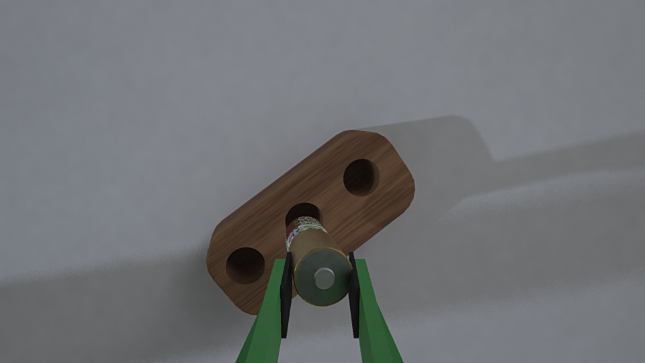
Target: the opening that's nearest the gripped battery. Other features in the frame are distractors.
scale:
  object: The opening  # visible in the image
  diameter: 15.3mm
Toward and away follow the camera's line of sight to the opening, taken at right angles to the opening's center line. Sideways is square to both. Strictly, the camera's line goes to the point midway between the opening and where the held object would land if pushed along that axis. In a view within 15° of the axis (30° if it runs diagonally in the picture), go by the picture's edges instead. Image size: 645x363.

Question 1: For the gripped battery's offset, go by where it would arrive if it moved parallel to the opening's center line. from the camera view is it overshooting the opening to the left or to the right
to the left
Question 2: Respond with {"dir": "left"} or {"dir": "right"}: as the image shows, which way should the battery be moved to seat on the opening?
{"dir": "right"}
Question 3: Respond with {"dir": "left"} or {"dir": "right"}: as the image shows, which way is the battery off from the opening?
{"dir": "left"}
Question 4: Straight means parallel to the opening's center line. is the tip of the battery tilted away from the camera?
yes
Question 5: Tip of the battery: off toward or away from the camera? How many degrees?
Away, 6°
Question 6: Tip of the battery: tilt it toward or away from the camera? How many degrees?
Toward, 6°
